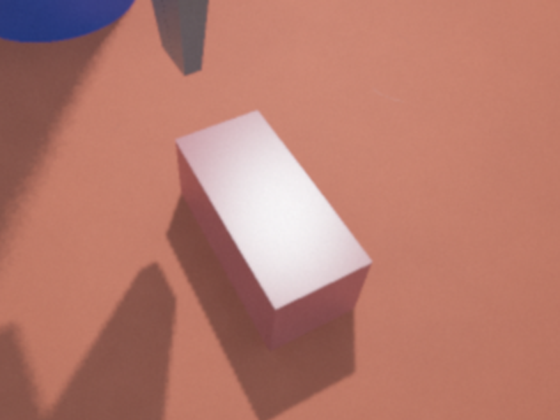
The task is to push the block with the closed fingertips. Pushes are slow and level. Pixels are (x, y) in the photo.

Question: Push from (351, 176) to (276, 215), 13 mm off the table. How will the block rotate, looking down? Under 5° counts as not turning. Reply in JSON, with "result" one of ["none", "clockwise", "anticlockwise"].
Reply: {"result": "none"}

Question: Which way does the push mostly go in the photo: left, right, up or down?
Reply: left
